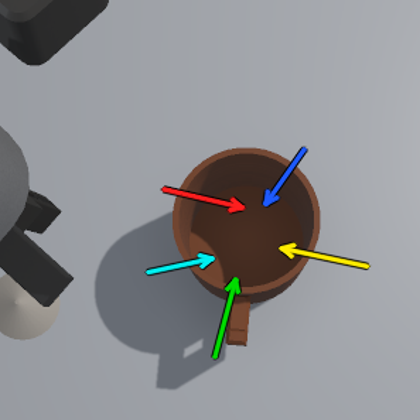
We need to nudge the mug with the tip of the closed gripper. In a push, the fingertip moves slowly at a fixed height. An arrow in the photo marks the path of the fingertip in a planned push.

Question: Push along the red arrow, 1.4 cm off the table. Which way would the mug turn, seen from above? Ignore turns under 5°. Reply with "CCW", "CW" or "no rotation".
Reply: CW
